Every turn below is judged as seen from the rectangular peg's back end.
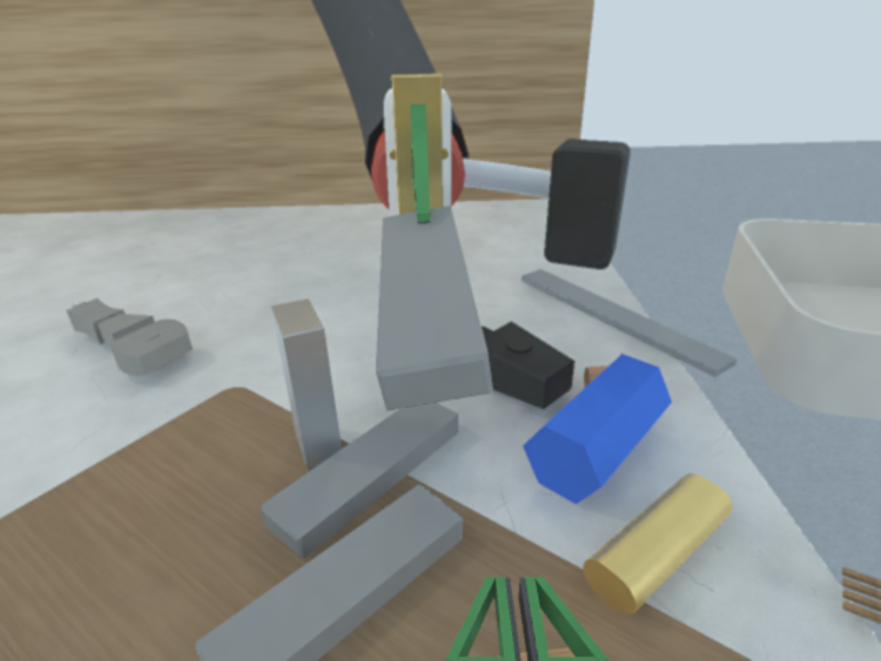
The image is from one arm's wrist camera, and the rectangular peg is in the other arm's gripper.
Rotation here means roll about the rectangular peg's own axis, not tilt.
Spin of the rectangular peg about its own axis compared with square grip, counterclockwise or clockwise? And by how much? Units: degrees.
Clockwise, 9°

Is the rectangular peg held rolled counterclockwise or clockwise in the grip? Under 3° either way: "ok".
Clockwise
